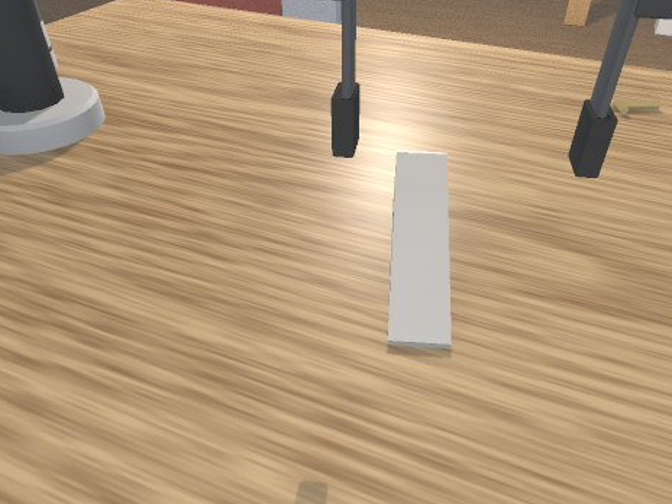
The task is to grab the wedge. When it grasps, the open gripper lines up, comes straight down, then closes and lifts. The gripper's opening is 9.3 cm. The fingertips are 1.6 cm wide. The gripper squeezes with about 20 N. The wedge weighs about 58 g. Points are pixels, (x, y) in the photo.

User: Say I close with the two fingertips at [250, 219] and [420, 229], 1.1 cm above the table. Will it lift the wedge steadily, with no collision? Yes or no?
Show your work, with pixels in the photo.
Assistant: Way in: a finger hits the wedge at [426, 194].
Answer: No
